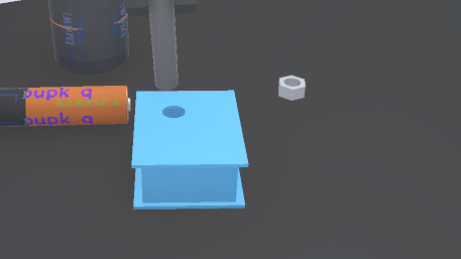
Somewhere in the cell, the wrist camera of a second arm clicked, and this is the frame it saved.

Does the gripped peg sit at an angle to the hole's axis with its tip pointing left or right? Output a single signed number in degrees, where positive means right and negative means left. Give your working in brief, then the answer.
Tip at (166, 83)
30 mm back along its center line: (162, 22)
If it were straight, that would be at (166, 16)
The difference has a component of 3.6 px left
At about 2.59 px/mm, that's 3.6 / 2.59 = 1.4 mm
Its tail end leans asin(1.4 / 30) = 3° that way, so its tip points right
Answer: 3
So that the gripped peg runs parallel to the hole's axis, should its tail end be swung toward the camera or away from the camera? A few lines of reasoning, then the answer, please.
Tip at (166, 83)
30 mm back along its center line: (162, 22)
If it were straight, that would be at (166, 16)
The difference has a component of 5.0 px toward the camera
At about 1.06 px/mm, that's 5.0 / 1.06 = 4.7 mm
Its tail end leans asin(4.7 / 30) = 9° that way, so its tip points away from the camera
Answer: away
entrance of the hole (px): (173, 111)
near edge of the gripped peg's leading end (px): (166, 90)
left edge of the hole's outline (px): (162, 111)
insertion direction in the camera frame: [0.00, 0.85, 0.53]
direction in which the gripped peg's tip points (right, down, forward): [0.05, 0.76, 0.65]
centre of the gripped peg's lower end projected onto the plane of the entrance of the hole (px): (167, 112)
